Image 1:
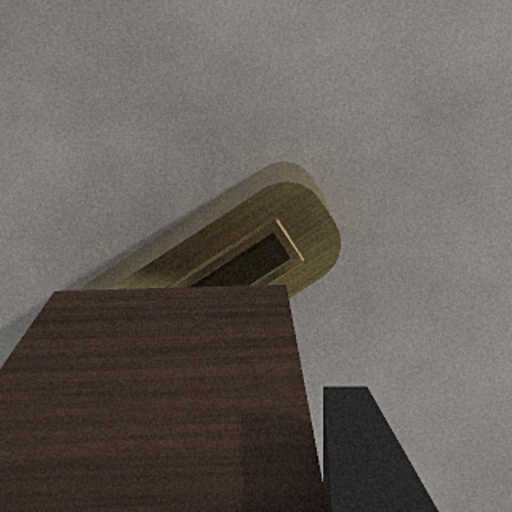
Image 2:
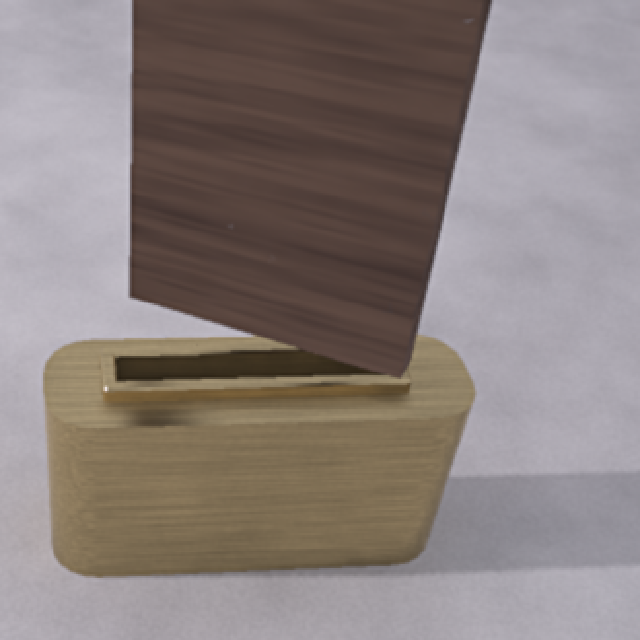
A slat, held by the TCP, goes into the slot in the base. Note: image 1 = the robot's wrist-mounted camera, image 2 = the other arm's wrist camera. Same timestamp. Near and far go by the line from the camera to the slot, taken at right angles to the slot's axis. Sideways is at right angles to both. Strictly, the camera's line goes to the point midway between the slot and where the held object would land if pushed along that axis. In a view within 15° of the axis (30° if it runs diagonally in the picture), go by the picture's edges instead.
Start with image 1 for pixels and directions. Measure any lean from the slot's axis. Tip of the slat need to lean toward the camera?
No

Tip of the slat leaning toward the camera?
Yes

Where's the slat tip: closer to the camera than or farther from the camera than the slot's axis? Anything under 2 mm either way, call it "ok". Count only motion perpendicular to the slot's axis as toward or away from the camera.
closer

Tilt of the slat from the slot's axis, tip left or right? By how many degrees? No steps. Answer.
3 degrees left

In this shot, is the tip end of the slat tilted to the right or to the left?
It's tilted to the left.

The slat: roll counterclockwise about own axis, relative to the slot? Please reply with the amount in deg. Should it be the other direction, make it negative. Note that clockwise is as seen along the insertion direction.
-33

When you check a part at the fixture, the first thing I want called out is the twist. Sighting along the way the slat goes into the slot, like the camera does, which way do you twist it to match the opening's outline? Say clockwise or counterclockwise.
counterclockwise
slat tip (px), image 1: (171, 300)
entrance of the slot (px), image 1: (190, 305)
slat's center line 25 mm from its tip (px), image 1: (160, 348)
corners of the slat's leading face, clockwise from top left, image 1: (54, 290), (286, 284), (286, 310), (55, 317)
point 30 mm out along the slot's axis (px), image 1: (174, 353)
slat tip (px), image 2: (265, 328)
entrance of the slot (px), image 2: (255, 364)
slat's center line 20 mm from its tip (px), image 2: (277, 217)
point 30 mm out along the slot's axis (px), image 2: (274, 213)
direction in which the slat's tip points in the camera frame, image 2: [-0.02, 0.75, 0.66]
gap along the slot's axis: 0.0116 m
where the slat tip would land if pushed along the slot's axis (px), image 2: (257, 383)
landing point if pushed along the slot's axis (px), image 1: (178, 285)

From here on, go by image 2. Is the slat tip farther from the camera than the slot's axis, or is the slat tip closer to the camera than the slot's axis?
closer
